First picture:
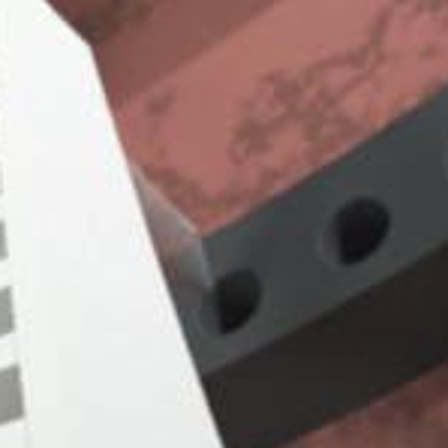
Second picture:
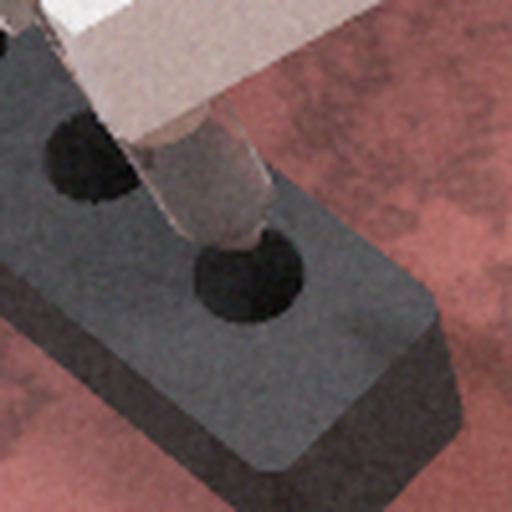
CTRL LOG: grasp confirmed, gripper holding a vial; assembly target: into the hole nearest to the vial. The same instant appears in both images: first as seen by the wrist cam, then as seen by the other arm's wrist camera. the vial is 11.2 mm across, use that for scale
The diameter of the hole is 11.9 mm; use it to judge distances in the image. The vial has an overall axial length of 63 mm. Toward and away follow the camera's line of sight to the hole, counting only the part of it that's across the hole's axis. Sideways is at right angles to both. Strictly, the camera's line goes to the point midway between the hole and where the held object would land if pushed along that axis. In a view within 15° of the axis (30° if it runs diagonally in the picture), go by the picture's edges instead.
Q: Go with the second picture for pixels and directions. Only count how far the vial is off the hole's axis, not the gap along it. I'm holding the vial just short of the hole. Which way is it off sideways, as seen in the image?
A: Right.

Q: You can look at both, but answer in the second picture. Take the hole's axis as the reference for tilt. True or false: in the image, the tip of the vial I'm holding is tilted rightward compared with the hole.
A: True

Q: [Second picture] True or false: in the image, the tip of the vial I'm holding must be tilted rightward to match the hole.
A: False

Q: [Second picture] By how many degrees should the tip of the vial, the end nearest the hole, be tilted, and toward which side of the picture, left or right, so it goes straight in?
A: 5° to the left
